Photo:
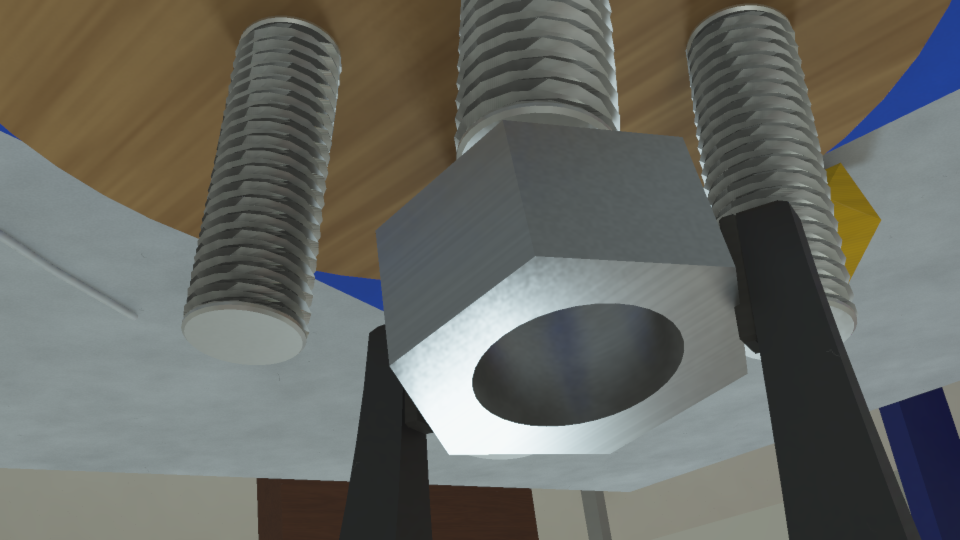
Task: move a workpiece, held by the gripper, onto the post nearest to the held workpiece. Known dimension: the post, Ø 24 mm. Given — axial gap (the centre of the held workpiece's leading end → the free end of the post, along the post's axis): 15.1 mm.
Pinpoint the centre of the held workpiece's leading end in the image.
(545, 239)

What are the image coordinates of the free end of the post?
(538, 164)

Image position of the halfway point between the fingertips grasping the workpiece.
(563, 275)

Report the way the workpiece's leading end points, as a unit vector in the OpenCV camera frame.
[-0.14, -0.76, 0.63]

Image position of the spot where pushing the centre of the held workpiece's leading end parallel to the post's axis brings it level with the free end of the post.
(543, 148)

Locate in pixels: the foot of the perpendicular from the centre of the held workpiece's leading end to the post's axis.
(540, 254)

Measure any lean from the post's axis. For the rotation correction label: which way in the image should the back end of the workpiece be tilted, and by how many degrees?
Left, 10°

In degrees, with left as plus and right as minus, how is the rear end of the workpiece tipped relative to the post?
-10°

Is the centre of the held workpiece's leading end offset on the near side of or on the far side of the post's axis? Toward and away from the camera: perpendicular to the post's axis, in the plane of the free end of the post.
near side

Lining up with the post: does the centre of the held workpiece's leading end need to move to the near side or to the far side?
far side

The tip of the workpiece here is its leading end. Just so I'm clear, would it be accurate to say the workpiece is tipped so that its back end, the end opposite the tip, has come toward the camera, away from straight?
Yes
